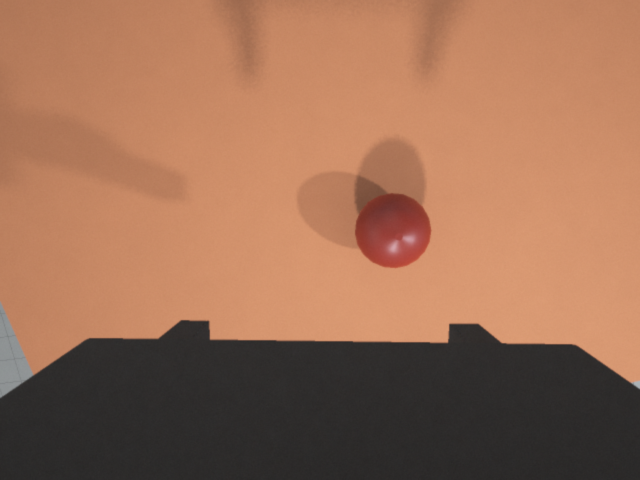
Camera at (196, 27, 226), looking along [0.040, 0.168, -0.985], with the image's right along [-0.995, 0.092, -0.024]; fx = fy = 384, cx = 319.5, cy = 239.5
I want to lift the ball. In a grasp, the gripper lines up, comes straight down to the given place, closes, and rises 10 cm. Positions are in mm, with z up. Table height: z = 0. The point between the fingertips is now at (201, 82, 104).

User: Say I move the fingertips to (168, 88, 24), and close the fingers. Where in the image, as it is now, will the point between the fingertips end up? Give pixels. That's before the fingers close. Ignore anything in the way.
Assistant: (391, 282)

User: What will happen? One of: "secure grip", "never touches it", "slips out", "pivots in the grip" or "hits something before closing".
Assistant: never touches it
